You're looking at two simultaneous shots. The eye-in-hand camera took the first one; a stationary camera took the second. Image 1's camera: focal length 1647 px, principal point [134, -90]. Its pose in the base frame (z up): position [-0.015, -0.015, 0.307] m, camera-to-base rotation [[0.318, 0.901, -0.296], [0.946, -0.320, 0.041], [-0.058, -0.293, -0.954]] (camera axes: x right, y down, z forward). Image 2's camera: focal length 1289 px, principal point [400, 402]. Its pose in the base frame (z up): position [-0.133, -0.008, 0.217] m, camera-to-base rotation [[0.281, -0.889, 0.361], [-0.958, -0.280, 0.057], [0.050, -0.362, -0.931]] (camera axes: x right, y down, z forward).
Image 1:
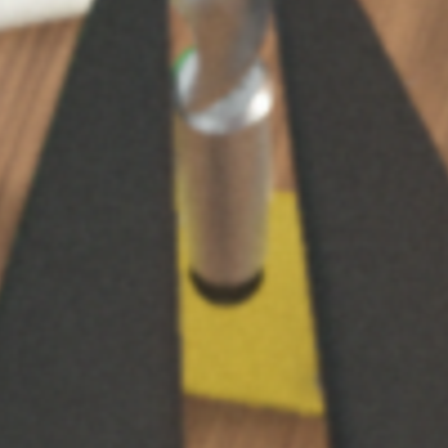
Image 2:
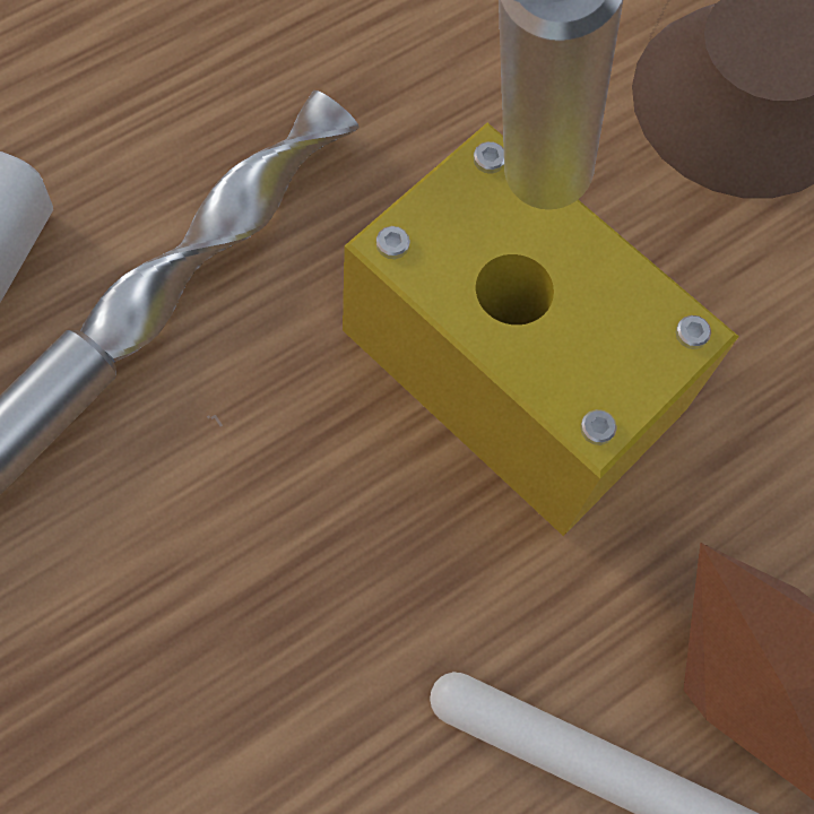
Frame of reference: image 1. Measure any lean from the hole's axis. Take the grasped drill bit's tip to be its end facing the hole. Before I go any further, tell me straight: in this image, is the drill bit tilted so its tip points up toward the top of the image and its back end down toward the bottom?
No
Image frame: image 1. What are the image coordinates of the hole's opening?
[226, 268]
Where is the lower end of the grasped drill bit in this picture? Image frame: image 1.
[226, 247]
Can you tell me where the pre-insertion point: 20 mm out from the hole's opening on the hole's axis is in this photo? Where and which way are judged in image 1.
[225, 257]
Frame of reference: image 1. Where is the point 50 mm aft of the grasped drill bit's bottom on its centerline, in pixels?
[220, 95]
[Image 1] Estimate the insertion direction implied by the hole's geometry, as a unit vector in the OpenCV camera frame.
[0.06, 0.29, 0.95]
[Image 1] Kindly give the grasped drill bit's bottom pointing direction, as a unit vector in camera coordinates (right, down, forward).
[0.06, 0.53, 0.85]
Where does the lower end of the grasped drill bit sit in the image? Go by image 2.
[549, 169]
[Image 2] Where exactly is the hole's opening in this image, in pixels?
[514, 289]
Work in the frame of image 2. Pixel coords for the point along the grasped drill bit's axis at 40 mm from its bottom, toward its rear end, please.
[557, 39]
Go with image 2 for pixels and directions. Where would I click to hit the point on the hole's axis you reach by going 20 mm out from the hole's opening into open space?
[533, 228]
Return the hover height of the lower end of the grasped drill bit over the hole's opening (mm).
35.7 mm
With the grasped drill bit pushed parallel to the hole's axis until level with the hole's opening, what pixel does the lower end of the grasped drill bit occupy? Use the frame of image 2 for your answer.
[513, 288]
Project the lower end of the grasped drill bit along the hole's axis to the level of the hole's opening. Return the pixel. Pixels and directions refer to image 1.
[227, 268]
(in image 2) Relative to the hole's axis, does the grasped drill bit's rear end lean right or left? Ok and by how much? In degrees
left, 4 degrees
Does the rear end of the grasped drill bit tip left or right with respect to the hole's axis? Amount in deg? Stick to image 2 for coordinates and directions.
left, 4 degrees
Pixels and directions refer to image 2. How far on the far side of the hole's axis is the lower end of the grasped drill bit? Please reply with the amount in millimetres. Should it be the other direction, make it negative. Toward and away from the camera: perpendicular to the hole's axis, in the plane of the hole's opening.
+0.1
